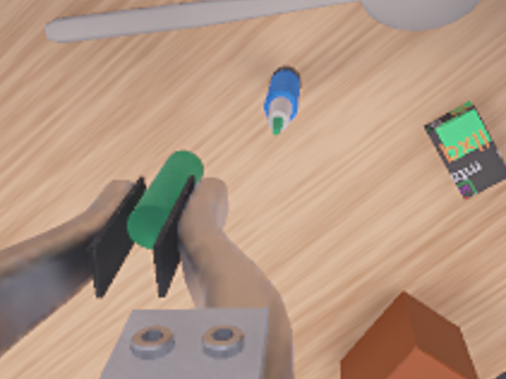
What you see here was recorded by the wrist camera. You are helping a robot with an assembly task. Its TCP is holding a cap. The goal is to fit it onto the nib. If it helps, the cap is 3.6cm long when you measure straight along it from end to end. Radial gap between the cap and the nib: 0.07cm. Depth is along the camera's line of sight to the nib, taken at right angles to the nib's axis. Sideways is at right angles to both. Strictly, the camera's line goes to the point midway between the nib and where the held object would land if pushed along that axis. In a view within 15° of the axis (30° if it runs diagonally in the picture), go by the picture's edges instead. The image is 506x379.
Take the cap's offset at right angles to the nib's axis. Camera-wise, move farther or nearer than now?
Nearer
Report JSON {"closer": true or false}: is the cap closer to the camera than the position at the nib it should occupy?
{"closer": false}
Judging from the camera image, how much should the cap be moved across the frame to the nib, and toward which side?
18.2 mm toward the right
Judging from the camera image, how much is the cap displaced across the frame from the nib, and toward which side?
18.2 mm toward the left
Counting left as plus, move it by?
-18.2 mm
